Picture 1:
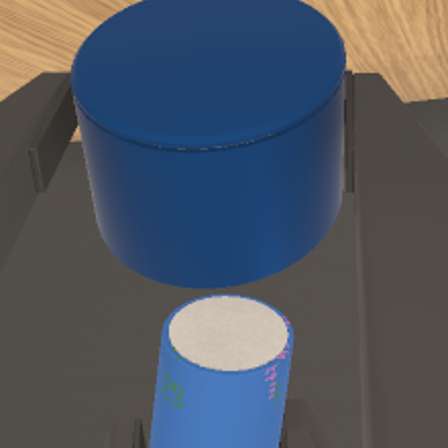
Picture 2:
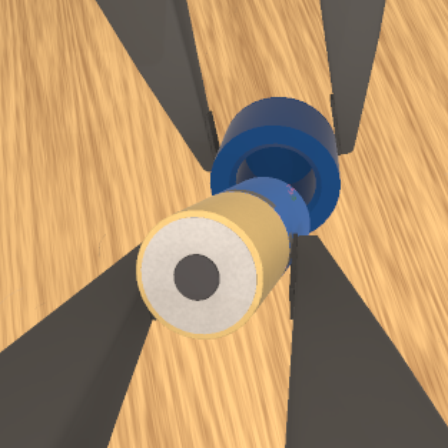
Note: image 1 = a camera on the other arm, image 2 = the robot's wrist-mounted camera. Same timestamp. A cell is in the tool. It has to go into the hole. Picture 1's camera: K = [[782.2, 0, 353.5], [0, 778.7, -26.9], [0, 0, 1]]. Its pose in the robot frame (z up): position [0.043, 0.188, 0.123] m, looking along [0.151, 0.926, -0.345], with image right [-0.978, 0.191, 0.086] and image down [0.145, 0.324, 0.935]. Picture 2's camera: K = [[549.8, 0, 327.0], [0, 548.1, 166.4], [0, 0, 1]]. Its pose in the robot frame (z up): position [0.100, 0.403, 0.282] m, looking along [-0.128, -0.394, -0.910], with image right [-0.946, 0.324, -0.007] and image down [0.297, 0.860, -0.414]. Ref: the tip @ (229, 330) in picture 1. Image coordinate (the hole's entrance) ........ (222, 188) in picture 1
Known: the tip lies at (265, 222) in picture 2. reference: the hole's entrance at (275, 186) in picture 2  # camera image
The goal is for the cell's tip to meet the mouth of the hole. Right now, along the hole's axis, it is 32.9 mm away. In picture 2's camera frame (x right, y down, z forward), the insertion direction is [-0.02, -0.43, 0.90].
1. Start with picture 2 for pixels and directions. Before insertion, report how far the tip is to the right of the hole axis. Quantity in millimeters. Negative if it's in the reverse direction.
-1.5
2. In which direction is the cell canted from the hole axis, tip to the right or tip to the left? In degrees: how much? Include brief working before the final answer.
Tip at (265, 222)
50 mm back along its center line: (197, 276)
If it were straight, that would be at (244, 350)
The difference has a component of 56.3 px to the left
At about 5.12 px/mm, that's 56.3 / 5.12 = 11.0 mm
Its back end leans asin(11.0 / 50) = 13° that way, so its tip points to the right
Answer: 13° right
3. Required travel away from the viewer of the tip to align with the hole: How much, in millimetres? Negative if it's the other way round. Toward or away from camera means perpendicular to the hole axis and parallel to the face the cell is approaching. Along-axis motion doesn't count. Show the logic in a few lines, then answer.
Picture 2: tip at (265, 222), hole at (275, 186)
Picture 1: tip at (229, 330), hole at (222, 188)
Let g be the gap along the axis, d the offset away from picture 2's camera, and s the offset to the right in picture 2
s ≈ -1.5 mm
In picture 2 it looks 10.5 mm out along the axis: 0.46 g + 0.89 d + 0.01 s = 10.5
In picture 1 it looks 27.4 mm out along the axis: 0.72 g - 0.69 d - 0.09 s = 27.4
Solving: g = 32.9 mm, d = -5.2 mm
Answer: 5.2
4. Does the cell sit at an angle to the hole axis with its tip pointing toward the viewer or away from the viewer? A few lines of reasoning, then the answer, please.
Tip at (265, 222)
50 mm back along its center line: (197, 276)
If it were straight, that would be at (244, 350)
The difference has a component of 56.1 px toward the viewer
At about 3.98 px/mm, that's 56.1 / 3.98 = 14.1 mm
Its back end leans asin(14.1 / 50) = 16° that way, so its tip points away from the viewer
Answer: away
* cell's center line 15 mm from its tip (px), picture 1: (220, 397)
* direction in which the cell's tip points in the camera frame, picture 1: [0.14, -0.98, -0.16]
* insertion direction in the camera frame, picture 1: [0.02, -0.87, -0.49]
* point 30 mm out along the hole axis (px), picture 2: (268, 232)
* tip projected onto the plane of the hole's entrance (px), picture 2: (273, 171)
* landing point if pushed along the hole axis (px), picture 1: (219, 210)
